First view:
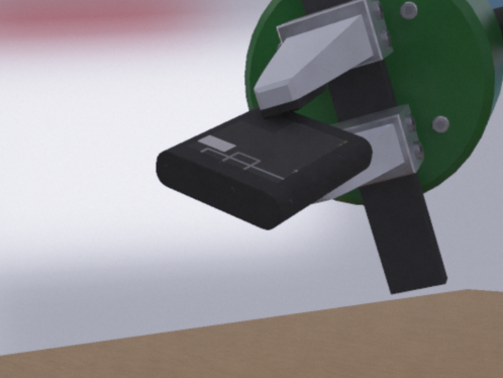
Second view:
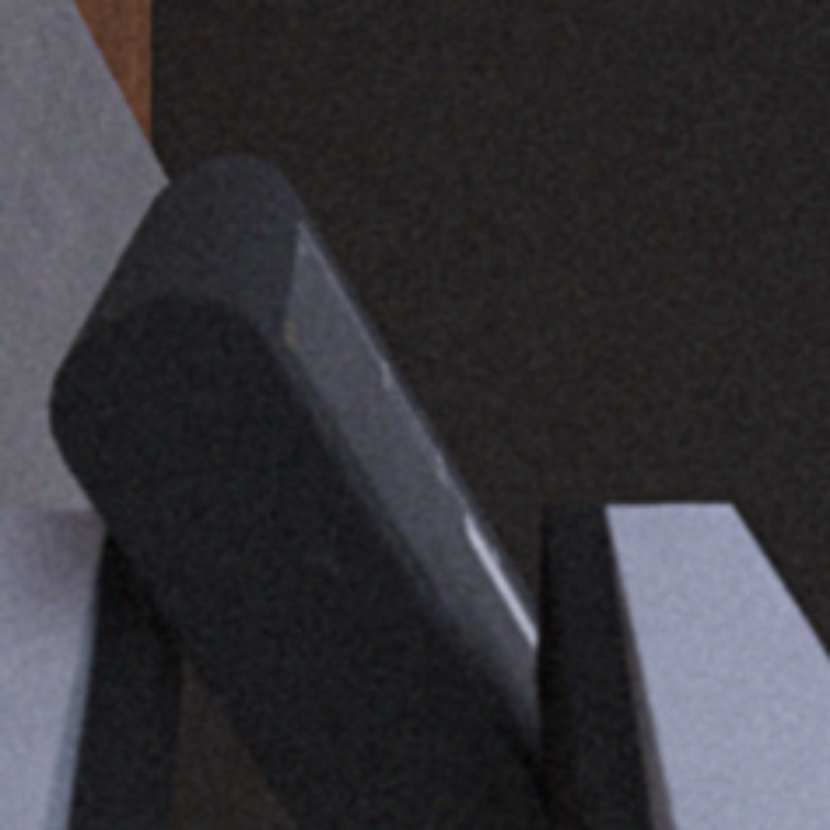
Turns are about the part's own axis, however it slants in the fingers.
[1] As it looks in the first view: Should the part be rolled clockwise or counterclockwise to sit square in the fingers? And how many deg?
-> 30° counterclockwise
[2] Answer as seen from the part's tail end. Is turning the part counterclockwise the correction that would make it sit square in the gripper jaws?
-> No
